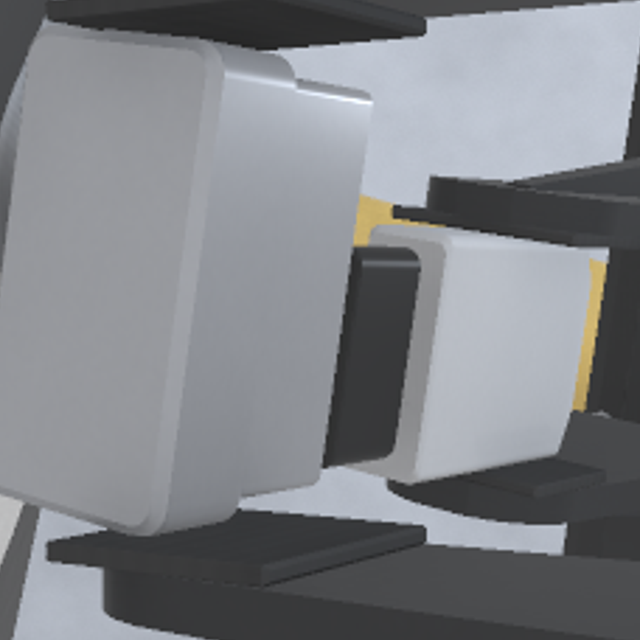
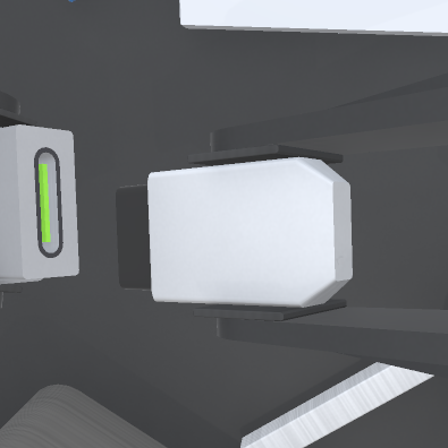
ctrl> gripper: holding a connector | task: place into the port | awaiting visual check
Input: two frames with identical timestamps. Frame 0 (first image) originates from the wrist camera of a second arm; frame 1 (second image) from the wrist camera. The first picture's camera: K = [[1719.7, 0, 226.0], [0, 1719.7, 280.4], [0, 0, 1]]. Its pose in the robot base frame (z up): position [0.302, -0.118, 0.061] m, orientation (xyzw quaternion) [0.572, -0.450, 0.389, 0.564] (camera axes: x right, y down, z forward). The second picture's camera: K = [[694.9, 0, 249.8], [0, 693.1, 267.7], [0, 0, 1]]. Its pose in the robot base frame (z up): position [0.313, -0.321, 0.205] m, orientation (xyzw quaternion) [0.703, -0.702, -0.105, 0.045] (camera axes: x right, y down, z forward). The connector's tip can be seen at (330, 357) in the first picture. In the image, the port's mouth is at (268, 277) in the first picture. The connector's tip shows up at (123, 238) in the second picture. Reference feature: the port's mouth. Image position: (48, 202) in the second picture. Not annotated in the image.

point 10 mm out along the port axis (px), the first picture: (330, 277)
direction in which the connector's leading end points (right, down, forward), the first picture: [-0.57, 0.00, -0.82]
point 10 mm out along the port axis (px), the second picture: (79, 200)
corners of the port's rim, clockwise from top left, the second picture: (37, 152), (55, 154), (59, 251), (42, 252)
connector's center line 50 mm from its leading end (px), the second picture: (332, 231)
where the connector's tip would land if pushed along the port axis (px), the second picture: (65, 240)
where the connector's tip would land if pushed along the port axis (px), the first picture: (216, 365)
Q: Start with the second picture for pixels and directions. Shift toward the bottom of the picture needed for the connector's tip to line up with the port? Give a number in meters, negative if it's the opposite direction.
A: -0.0085
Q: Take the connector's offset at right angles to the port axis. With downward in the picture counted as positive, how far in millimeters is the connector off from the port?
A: +8.5 mm
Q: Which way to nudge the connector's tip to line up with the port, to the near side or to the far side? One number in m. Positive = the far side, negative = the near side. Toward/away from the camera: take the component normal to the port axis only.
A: -0.0038
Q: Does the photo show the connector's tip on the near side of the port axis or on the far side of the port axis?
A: far side
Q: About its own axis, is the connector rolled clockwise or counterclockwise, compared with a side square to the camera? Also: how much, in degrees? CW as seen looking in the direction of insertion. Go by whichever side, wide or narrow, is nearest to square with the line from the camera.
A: 0 deg
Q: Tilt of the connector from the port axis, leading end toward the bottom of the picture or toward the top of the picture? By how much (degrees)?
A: 0 deg
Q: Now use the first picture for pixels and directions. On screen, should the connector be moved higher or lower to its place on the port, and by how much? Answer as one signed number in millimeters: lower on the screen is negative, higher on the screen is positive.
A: +7.4 mm
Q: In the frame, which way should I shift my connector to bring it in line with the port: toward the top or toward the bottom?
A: top
